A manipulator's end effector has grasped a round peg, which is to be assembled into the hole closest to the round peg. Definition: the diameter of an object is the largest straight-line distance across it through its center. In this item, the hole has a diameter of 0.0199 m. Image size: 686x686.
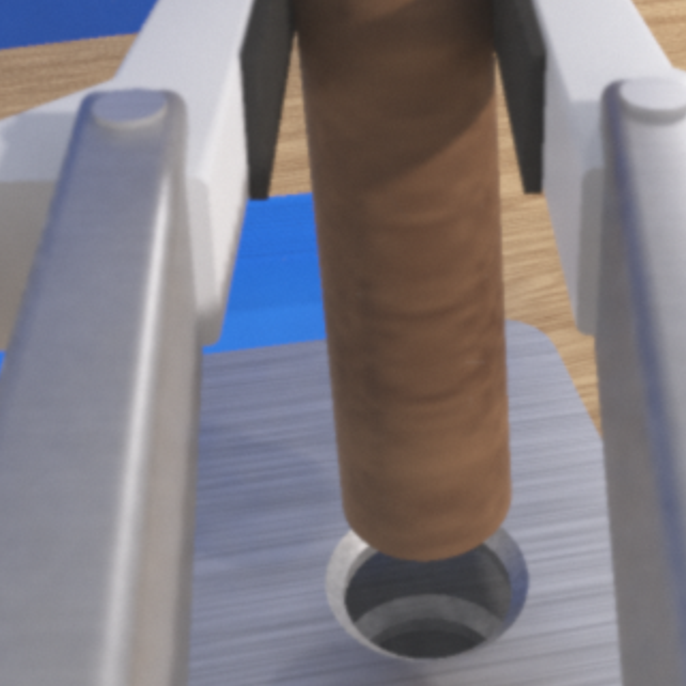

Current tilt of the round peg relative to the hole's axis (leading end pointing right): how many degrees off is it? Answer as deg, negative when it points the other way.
3
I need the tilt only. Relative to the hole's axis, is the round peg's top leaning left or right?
Left
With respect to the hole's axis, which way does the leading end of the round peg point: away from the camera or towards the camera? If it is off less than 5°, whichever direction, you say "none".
none
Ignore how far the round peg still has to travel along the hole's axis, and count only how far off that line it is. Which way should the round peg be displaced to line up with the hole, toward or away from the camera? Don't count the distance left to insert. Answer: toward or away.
toward
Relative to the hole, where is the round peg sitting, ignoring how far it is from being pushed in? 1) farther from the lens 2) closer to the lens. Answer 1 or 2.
1
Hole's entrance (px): (427, 575)
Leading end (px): (426, 493)
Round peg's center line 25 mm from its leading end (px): (414, 311)
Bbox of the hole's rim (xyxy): [342, 514, 510, 646]
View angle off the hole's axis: 45°
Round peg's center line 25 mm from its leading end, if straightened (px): (424, 307)
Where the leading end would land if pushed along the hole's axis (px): (427, 569)
